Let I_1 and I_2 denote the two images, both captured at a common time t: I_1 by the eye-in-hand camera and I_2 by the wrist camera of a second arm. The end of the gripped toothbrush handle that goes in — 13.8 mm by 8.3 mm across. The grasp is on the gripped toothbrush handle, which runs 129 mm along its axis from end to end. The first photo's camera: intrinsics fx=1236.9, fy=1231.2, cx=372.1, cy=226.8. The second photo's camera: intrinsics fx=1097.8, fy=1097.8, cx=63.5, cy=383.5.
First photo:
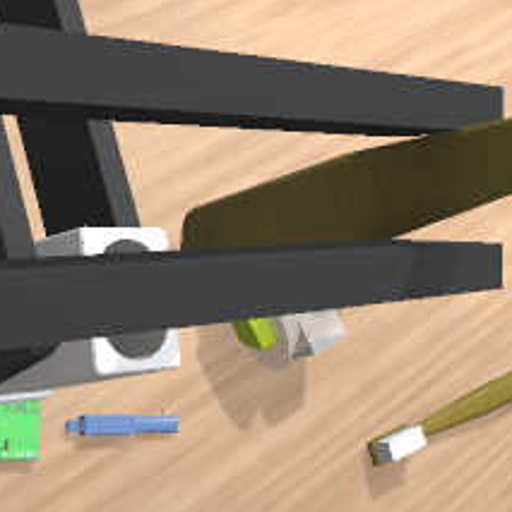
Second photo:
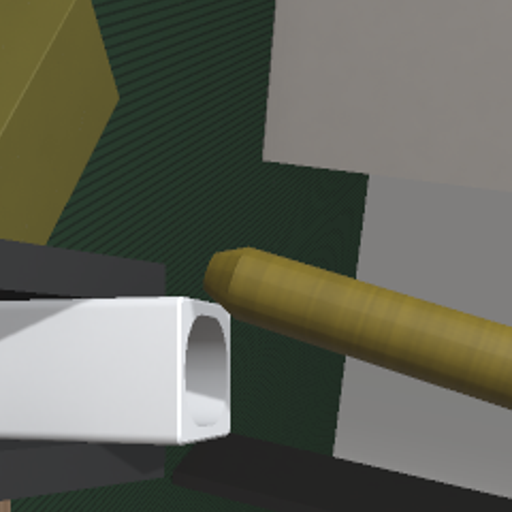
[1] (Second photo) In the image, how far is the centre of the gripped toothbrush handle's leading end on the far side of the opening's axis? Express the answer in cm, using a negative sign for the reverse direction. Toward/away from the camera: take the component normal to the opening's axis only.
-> -0.8

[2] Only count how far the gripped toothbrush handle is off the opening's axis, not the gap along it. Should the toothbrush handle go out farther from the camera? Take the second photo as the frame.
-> Yes

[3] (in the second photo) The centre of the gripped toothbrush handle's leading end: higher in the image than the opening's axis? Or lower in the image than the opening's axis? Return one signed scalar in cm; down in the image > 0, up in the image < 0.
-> -1.3

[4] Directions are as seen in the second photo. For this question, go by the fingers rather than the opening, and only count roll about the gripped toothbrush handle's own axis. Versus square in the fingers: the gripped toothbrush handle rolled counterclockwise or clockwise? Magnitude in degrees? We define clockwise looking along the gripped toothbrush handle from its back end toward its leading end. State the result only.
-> clockwise, 8°

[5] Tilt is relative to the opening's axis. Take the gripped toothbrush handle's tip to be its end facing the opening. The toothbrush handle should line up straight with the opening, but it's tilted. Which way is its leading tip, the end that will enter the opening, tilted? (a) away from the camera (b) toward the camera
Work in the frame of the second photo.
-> b

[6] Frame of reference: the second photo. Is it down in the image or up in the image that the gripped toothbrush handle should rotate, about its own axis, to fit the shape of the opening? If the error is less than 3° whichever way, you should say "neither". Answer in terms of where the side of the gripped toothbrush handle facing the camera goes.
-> down

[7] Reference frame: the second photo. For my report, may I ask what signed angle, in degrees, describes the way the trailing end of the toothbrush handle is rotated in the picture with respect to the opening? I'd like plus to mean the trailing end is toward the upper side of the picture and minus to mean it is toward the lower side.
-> -19°

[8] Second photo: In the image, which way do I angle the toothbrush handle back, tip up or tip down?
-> Tip down
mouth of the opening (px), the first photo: (133, 299)
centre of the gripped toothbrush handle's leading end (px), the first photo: (193, 248)
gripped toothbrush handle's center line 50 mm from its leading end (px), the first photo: (349, 202)
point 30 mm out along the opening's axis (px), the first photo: (265, 269)
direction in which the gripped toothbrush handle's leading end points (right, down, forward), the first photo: [-0.55, 0.14, 0.82]
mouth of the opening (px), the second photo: (207, 370)
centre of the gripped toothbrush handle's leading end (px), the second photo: (213, 274)
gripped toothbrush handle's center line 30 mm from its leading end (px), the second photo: (450, 349)
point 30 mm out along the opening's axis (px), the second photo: (441, 371)
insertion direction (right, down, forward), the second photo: [-0.92, -0.01, 0.40]
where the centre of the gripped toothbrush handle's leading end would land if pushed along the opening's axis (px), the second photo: (190, 275)
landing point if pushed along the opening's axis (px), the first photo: (181, 251)
